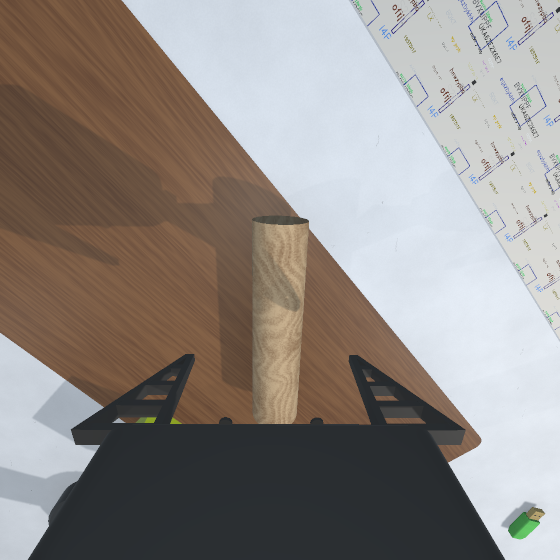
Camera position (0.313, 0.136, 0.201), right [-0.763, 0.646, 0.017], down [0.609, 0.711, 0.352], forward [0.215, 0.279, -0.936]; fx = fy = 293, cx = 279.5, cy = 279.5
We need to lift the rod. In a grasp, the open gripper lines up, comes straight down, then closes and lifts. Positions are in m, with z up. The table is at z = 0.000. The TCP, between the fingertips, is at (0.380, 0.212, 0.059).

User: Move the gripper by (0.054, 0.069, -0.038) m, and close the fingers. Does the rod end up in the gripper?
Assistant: No

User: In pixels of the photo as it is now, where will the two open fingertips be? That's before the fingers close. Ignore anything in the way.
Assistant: (221, 420) and (332, 420)

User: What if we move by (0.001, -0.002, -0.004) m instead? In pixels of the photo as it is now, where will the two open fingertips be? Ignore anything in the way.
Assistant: (193, 351) and (344, 352)

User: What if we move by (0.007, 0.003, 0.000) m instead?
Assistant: (189, 366) and (341, 367)

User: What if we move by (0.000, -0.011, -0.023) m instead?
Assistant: (191, 324) and (330, 325)

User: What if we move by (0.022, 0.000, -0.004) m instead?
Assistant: (170, 373) and (318, 374)

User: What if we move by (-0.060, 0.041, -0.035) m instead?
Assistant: (313, 316) and (442, 317)

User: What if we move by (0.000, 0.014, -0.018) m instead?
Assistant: (217, 354) and (354, 355)
